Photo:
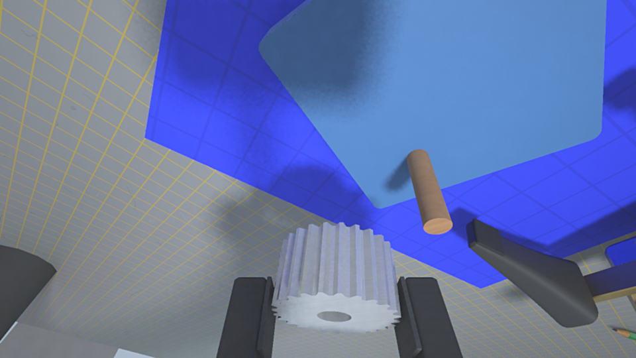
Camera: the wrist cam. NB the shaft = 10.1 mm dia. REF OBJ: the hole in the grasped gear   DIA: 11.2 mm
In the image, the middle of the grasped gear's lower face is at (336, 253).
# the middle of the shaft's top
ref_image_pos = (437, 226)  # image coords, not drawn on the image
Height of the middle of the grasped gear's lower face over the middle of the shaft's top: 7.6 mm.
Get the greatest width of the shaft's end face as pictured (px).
29 px
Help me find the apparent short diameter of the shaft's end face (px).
16 px
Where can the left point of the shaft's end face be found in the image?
(423, 227)
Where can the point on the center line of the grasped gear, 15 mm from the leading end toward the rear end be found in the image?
(335, 292)
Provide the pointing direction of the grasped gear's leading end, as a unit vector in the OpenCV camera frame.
[0.08, -0.73, 0.68]
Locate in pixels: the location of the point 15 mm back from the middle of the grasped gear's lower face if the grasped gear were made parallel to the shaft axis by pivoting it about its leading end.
(334, 291)
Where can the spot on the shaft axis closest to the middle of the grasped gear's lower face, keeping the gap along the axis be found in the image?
(443, 244)
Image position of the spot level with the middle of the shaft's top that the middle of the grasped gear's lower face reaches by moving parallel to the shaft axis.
(337, 236)
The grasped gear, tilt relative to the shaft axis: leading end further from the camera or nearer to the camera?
nearer
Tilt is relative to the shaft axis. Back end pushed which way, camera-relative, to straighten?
Toward the camera.
